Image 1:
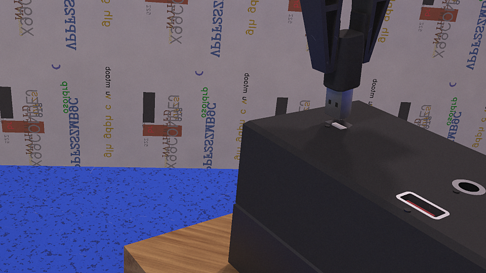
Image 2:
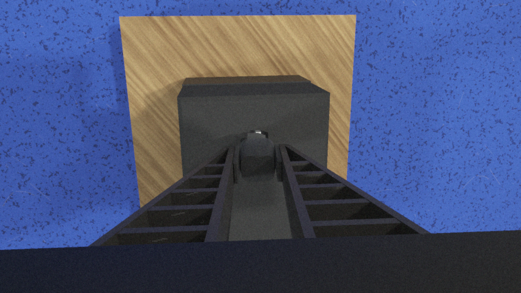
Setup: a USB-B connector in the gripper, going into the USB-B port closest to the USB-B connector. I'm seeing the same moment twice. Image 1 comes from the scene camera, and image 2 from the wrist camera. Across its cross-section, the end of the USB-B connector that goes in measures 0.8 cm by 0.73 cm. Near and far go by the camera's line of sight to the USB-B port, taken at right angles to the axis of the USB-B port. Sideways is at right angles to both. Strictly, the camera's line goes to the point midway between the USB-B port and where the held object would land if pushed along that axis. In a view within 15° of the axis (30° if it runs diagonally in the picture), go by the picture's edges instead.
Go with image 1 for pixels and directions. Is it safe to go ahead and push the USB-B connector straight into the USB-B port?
No. Tilt the USB-B connector's back end 4° to the right and 4° away from the viewer, pivoting on its tip. Shift the USB-B connector 1.1 mm to the right and 0.8 mm away from the viewer. Then push it straight in.
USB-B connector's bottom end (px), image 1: [338, 114]
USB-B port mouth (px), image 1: [339, 123]
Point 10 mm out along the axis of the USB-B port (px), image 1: [344, 99]
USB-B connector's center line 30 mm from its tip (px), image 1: [345, 39]
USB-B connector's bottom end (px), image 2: [256, 141]
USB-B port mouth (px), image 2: [258, 139]
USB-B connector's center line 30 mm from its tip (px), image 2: [257, 166]
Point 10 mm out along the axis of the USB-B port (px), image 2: [261, 146]
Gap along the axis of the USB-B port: 3.9 mm
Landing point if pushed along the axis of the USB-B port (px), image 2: [255, 139]
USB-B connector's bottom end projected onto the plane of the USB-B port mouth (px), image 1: [337, 124]
